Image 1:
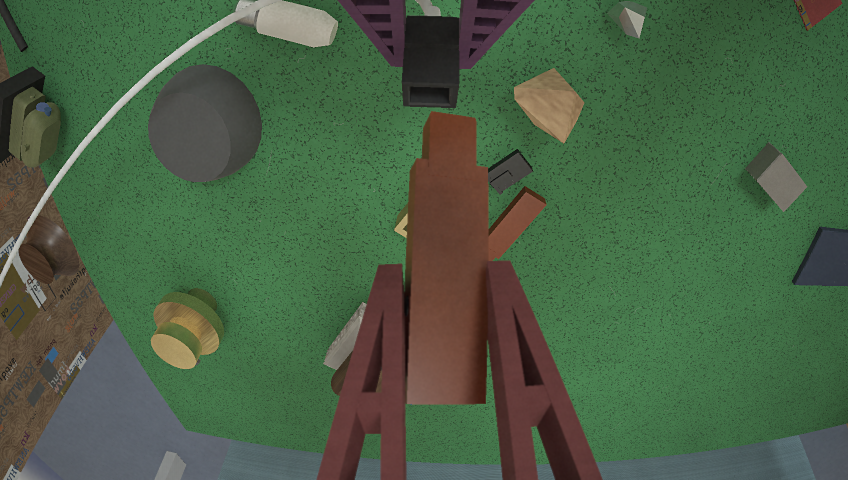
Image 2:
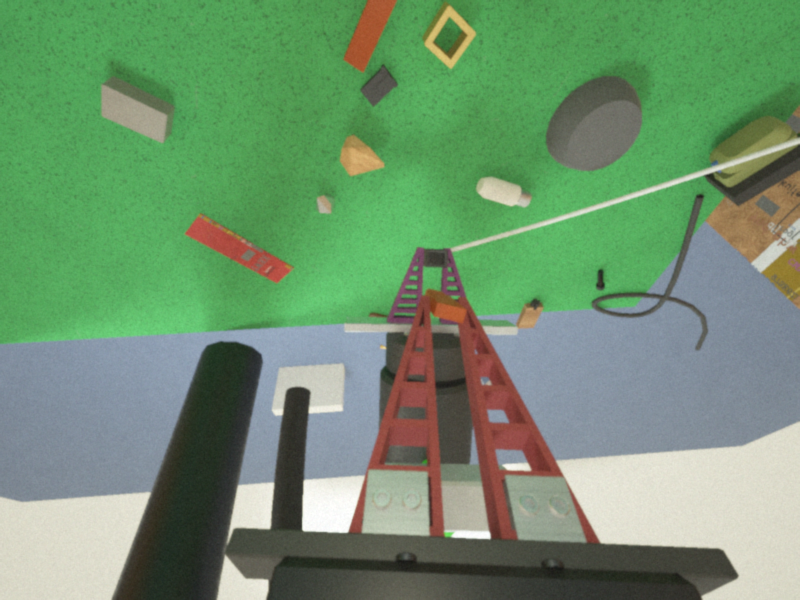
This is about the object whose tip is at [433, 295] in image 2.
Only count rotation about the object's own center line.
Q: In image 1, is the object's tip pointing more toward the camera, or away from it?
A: Away

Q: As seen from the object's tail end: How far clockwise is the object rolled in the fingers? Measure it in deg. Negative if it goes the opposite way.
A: 12

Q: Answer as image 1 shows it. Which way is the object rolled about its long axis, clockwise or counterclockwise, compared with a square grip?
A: Clockwise

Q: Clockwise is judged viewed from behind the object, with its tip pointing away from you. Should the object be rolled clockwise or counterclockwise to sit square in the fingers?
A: Counterclockwise
